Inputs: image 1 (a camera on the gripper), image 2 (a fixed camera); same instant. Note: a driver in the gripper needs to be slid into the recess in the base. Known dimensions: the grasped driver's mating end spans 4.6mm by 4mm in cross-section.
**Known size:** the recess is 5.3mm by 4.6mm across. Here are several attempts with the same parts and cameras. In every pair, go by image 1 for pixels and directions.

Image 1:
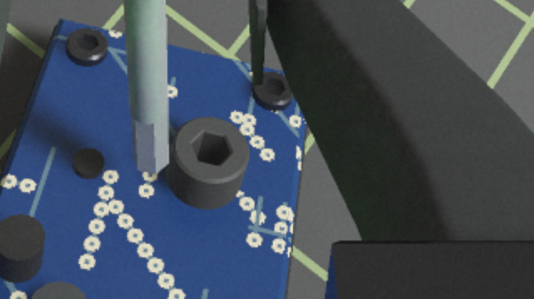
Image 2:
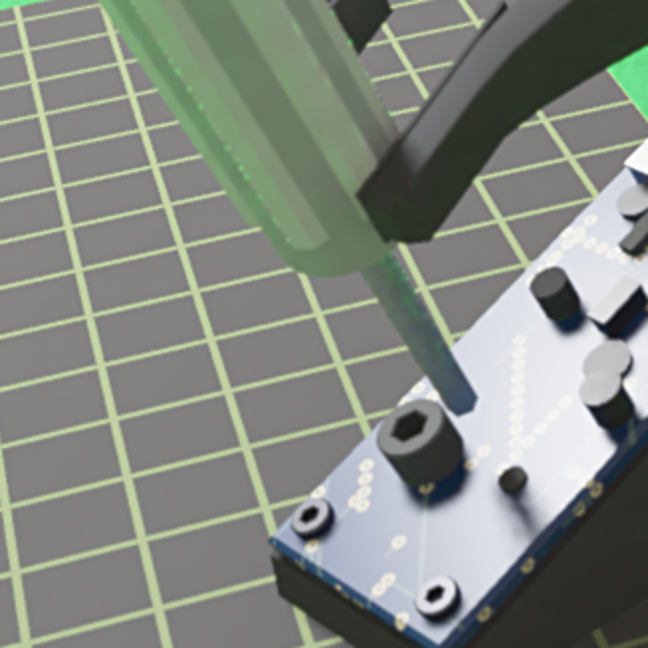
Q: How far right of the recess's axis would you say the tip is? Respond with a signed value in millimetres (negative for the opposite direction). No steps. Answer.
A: -7.0
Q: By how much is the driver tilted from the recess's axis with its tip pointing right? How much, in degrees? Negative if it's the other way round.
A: 9.2
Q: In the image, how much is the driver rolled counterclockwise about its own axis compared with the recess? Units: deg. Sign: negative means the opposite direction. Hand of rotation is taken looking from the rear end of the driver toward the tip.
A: -3.8
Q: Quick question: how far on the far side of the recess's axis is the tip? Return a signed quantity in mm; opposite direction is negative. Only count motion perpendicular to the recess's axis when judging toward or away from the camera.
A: -5.7
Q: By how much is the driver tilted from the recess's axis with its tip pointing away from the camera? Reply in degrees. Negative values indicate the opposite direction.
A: -1.3
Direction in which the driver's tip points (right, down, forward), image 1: [-0.01, 0.78, 0.62]

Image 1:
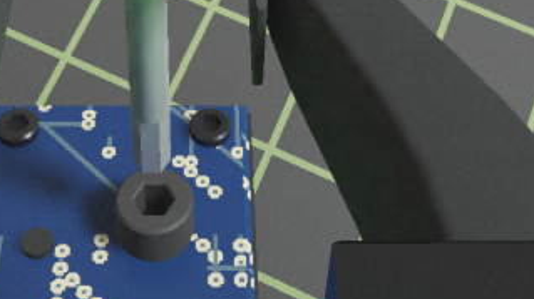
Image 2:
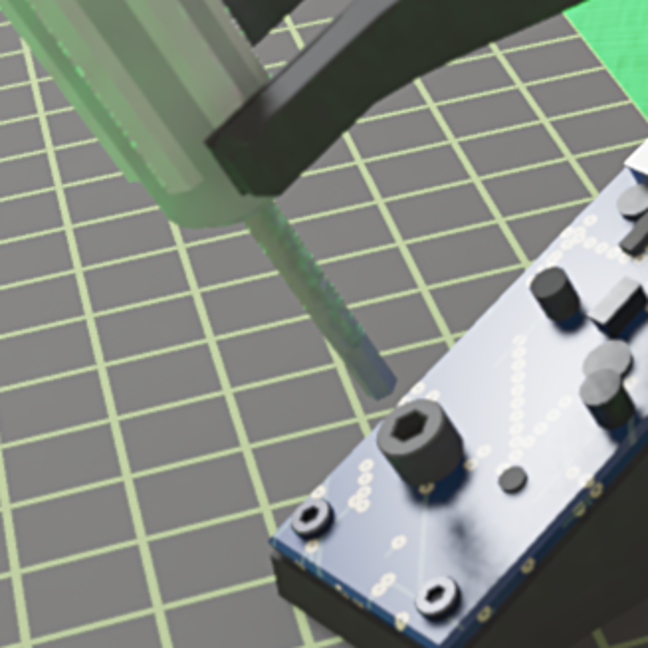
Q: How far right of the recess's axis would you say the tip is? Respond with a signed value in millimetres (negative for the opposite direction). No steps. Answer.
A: 0.0
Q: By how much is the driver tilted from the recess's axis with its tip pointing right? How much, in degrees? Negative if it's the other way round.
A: 0.0
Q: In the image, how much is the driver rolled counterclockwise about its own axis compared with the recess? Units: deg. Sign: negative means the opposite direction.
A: 0.0
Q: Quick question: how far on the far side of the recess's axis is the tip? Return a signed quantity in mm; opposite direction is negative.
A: 0.0
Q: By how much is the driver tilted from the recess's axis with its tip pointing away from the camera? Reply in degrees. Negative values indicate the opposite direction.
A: 0.0
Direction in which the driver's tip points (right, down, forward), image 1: [-0.01, 0.78, 0.62]
